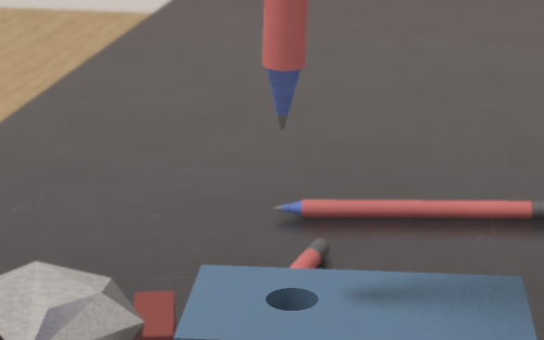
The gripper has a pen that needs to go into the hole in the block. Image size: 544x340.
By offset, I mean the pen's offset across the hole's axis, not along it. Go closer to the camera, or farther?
Farther.

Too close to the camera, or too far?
Too close.

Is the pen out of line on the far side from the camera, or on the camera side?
On the camera side, 3.1 mm.

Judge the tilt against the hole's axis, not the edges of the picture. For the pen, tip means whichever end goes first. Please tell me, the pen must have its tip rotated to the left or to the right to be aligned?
To the right.

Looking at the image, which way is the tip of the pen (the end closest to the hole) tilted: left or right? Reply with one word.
left

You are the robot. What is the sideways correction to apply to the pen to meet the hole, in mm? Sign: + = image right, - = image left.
+2.2 mm

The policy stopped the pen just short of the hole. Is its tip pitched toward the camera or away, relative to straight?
Its tip is pitched away from the camera.

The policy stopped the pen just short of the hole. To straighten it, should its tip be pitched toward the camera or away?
Its tip should be pitched toward the camera.
